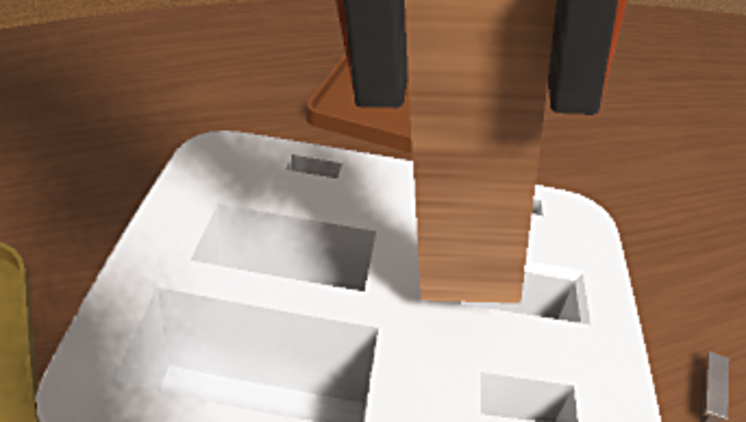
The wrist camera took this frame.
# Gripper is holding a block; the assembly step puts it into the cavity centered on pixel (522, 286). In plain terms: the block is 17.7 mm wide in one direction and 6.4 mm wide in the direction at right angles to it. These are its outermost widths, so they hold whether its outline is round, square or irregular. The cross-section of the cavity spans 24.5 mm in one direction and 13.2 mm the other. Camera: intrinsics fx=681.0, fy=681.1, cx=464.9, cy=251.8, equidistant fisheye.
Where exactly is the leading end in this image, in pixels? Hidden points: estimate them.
[471, 290]
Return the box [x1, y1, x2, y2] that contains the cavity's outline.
[462, 255, 583, 318]
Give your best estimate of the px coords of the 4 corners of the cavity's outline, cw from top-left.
[464, 255], [576, 274], [583, 318], [462, 299]
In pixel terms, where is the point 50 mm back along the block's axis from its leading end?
[478, 54]
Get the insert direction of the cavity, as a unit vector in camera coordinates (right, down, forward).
[-0.21, 0.75, 0.63]
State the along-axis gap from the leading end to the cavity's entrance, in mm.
7 mm
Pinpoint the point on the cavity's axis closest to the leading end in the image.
[531, 262]
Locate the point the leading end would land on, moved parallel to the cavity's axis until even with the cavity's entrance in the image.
[463, 315]
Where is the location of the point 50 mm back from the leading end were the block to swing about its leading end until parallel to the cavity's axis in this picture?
[546, 34]
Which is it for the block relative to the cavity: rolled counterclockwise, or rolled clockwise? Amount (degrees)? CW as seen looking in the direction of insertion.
counterclockwise, 0.5°
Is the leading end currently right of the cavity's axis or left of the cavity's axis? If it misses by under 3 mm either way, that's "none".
left
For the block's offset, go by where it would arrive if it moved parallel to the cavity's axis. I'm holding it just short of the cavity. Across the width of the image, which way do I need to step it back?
To the right.
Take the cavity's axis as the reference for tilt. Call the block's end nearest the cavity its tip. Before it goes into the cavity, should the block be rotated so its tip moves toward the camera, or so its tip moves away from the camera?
It should be rotated so its tip moves toward the camera.
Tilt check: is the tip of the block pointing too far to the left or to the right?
right
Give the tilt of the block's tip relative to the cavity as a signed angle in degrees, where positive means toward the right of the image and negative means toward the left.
+8.2°
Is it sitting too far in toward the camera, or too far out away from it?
Too far in toward the camera
